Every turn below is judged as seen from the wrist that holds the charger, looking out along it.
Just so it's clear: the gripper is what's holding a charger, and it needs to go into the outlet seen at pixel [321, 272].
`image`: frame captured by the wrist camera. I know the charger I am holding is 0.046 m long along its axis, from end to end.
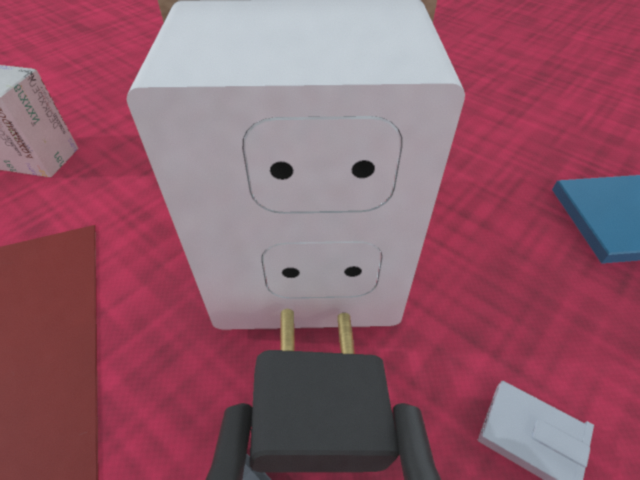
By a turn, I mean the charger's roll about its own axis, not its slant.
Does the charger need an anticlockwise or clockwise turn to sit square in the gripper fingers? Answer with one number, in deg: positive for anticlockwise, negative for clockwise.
+11

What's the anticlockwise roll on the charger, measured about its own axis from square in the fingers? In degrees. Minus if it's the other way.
-11
